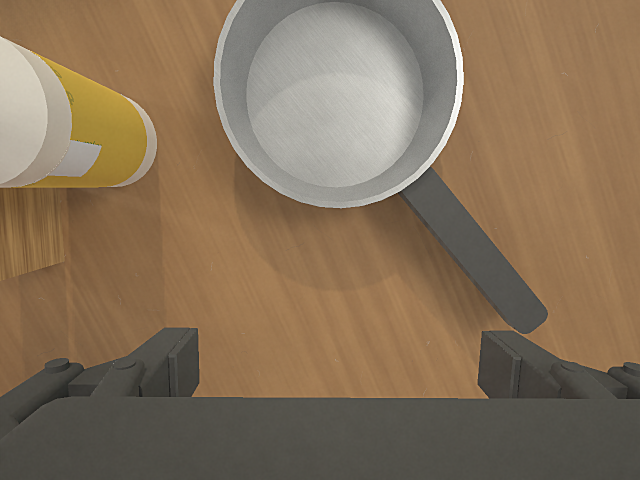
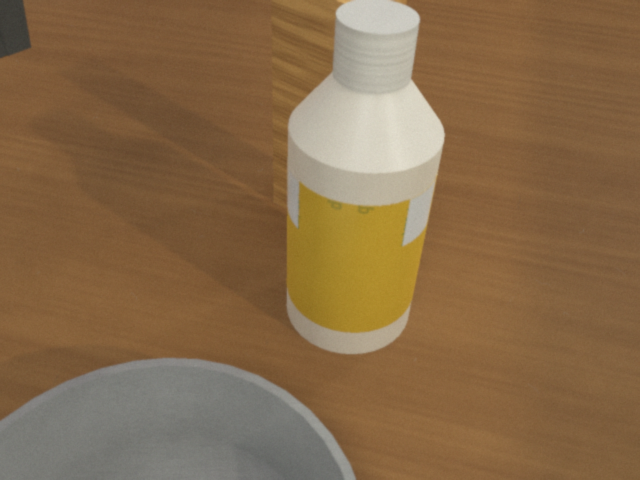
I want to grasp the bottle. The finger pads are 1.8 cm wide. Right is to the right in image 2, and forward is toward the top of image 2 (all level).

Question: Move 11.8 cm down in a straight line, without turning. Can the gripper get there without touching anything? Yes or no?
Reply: Yes
